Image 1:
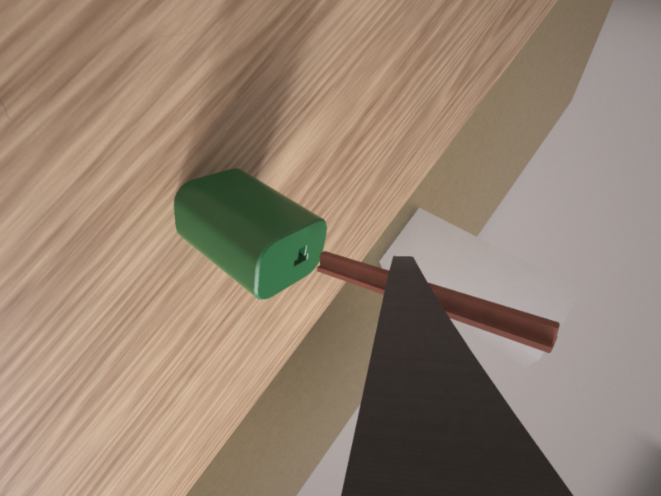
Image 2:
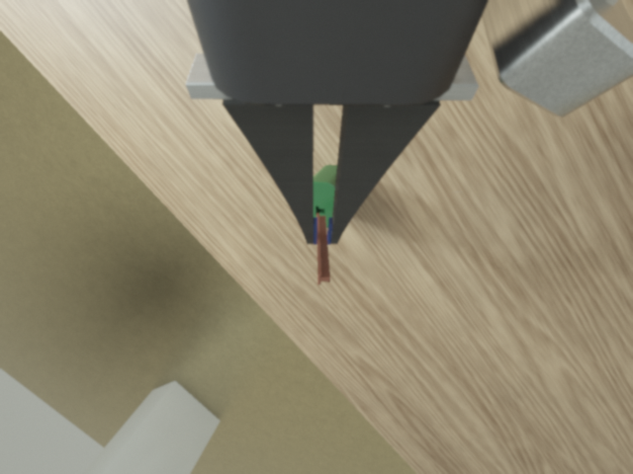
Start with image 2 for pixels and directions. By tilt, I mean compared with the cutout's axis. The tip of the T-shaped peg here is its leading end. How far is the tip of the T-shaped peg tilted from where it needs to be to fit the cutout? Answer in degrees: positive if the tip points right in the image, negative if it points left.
-17°

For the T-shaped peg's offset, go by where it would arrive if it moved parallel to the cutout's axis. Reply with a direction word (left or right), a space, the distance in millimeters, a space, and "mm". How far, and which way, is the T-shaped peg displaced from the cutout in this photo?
right 3.5 mm

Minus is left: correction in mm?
-3.5 mm
